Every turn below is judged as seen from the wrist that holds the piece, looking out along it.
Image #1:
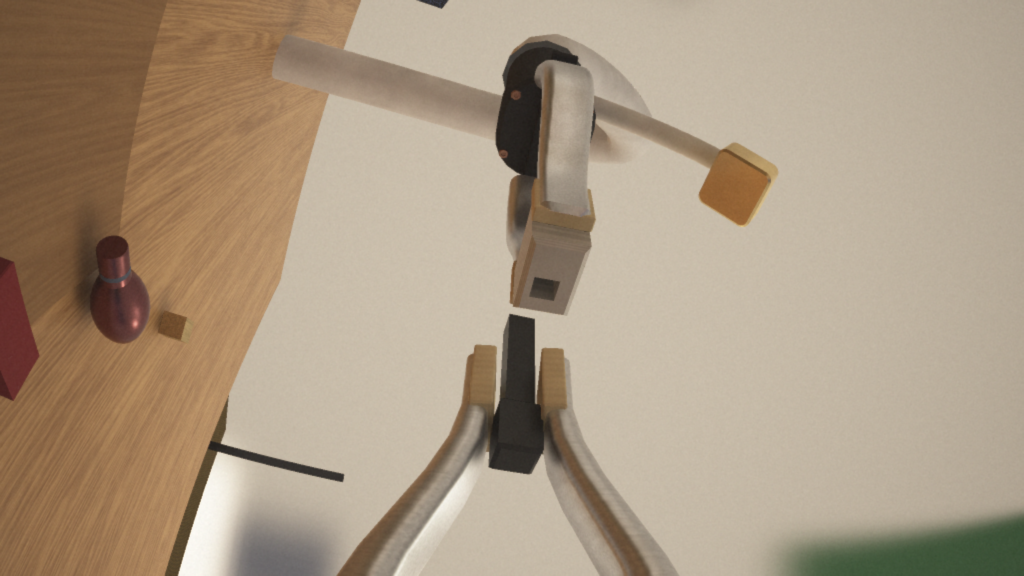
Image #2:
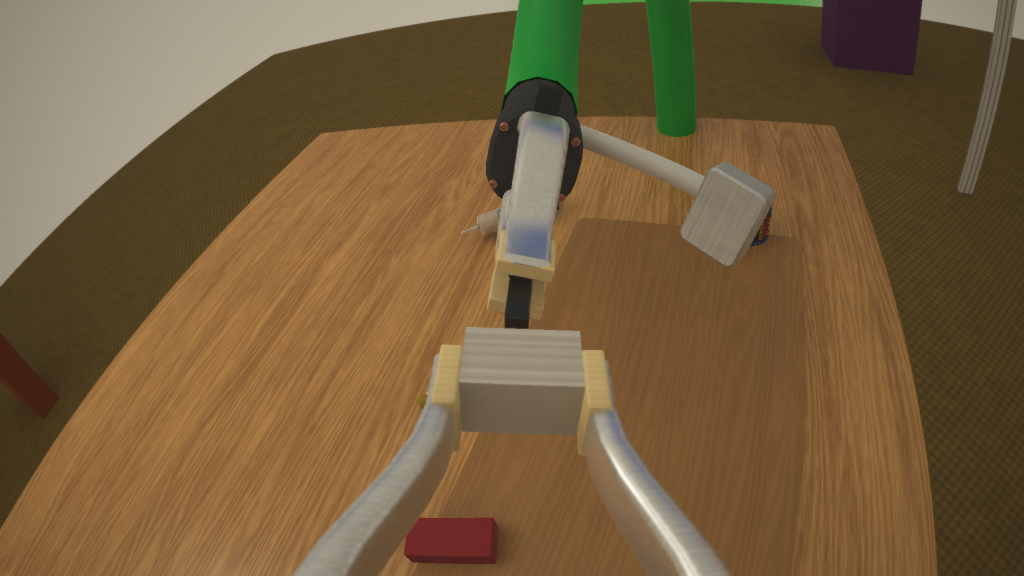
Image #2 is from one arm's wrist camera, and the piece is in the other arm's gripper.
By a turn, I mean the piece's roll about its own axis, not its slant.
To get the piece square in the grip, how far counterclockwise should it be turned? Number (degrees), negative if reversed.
11.6
